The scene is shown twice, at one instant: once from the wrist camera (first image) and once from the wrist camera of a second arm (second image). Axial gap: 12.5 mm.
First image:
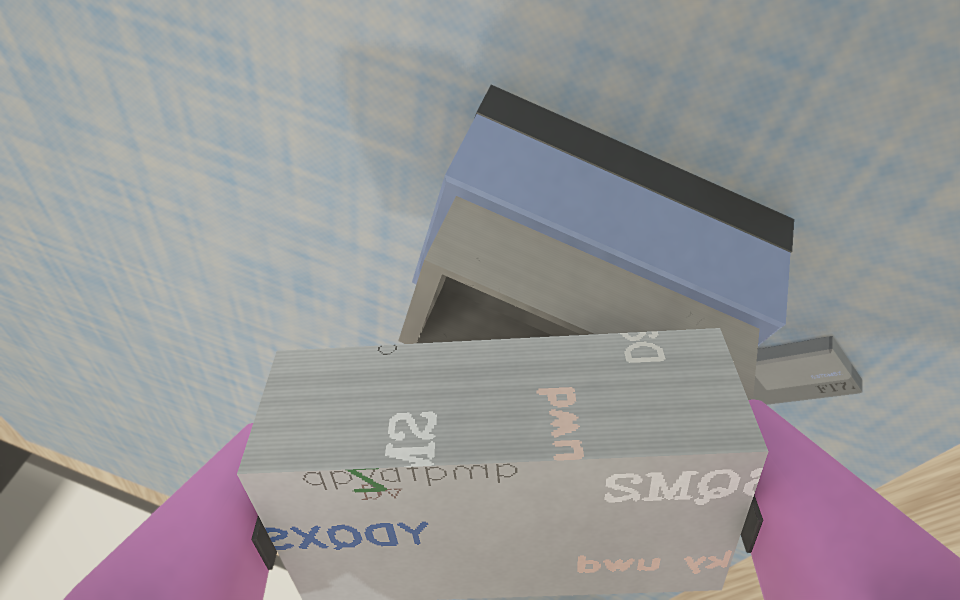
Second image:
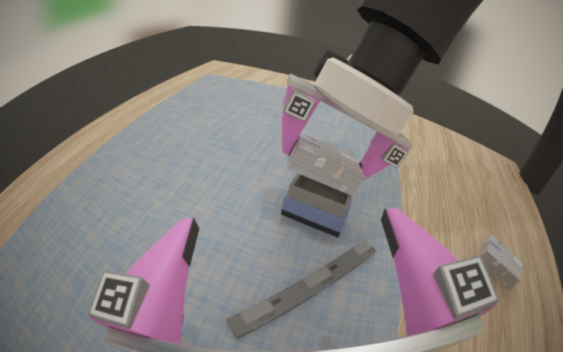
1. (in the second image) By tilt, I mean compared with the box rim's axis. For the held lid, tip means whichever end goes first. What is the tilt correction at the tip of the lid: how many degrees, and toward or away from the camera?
15° away from the camera
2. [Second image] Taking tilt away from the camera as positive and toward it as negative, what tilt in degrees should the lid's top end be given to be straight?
-15°
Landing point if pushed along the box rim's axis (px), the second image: (316, 183)
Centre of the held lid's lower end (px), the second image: (319, 172)
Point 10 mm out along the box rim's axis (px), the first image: (544, 421)
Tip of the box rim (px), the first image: (559, 369)
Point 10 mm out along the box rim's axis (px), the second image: (325, 178)
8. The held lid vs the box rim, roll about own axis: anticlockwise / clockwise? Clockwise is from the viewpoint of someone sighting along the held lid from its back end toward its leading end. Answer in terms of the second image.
Anticlockwise
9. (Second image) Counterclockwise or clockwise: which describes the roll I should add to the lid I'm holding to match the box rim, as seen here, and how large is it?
Clockwise, 21°.
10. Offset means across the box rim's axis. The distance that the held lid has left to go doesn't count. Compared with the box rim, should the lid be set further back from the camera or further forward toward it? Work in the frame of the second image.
Further forward
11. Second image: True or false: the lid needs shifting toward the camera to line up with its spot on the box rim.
True
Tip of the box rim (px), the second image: (323, 186)
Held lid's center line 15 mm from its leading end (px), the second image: (327, 158)
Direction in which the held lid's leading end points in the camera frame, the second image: [-0.42, 0.76, 0.49]
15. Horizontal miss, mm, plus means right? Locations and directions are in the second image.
-7 mm
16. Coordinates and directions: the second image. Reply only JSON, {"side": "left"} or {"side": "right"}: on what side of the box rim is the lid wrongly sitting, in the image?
{"side": "left"}
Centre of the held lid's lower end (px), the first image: (501, 414)
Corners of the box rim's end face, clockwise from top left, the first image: (424, 259), (752, 402), (670, 458), (398, 341)
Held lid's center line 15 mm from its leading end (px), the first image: (503, 502)
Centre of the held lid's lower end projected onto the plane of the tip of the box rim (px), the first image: (523, 348)
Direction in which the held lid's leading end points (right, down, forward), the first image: [0.00, -0.65, 0.76]
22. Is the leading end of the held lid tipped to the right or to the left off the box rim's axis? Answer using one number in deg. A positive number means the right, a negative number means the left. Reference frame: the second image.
-16
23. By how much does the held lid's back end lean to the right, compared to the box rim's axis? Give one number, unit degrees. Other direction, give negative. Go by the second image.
16
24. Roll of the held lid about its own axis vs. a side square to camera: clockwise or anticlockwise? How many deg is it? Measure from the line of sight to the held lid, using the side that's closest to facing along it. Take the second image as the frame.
Anticlockwise, 22 degrees
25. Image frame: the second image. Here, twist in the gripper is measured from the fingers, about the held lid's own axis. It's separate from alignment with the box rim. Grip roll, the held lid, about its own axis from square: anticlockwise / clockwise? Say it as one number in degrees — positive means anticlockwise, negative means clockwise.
0
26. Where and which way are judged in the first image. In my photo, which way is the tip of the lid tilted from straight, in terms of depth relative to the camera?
Away from the camera
